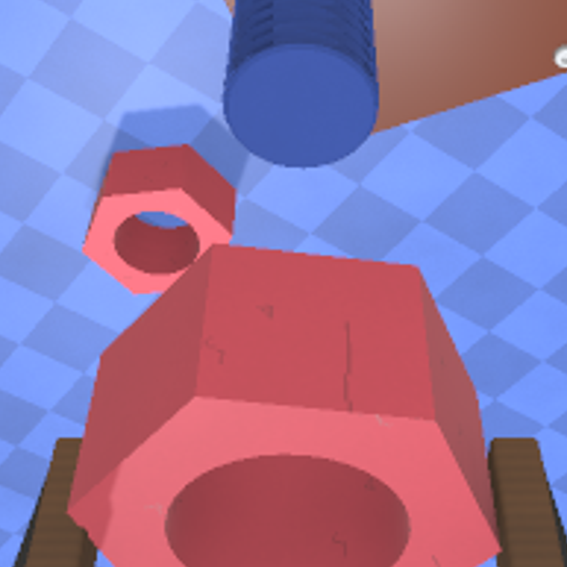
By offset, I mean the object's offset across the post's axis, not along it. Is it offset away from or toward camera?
Away
